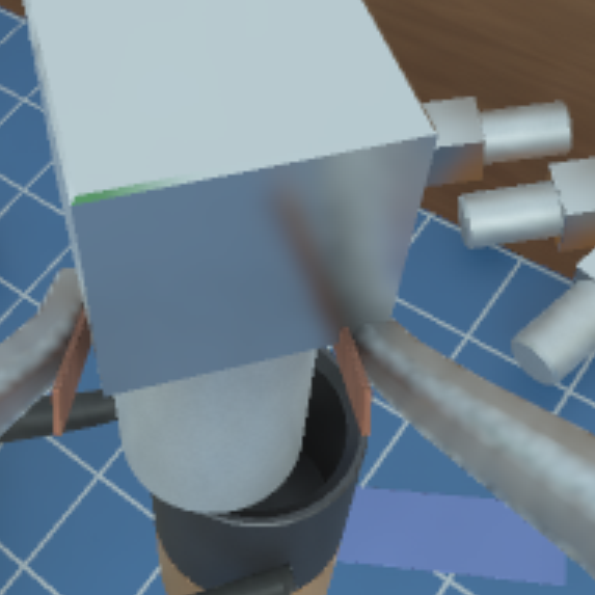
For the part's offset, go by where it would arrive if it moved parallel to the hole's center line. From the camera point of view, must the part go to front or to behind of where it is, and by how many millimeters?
To behind, 3 mm

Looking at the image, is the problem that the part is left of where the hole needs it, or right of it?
It's left of it.
